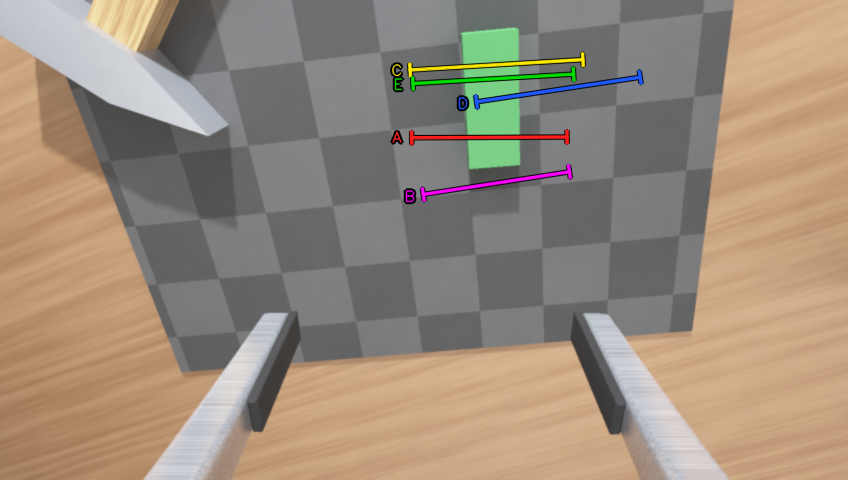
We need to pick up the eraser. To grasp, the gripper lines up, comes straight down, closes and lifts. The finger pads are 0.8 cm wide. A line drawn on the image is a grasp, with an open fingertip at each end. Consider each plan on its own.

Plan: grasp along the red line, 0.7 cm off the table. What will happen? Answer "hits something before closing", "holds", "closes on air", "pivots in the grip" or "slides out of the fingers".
holds

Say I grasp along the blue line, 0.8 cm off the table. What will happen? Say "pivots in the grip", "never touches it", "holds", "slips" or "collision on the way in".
collision on the way in

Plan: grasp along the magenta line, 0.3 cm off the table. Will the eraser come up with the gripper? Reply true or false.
false

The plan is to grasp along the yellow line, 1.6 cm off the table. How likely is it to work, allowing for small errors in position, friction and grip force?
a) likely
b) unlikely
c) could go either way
b
